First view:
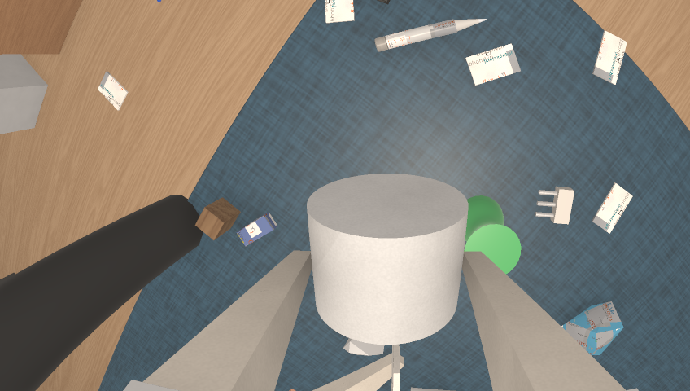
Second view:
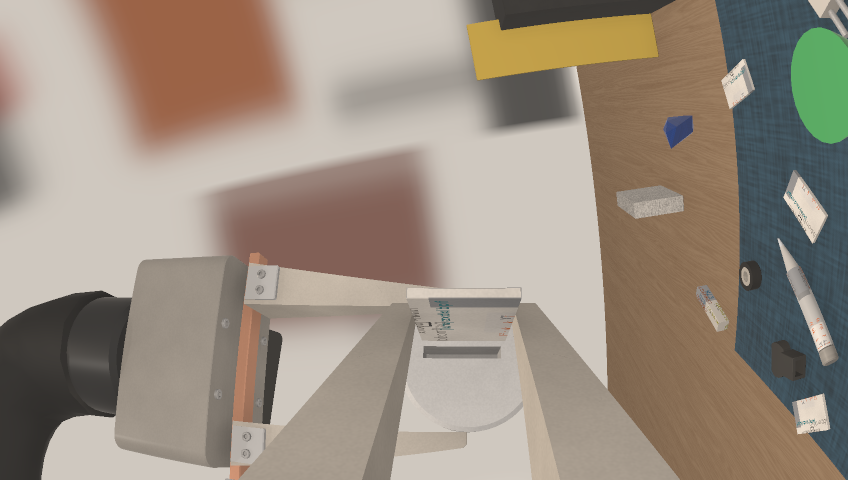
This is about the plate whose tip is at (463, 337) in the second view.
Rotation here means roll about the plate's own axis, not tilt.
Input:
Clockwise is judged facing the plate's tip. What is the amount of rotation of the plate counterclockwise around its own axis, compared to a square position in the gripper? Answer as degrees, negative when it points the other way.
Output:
0
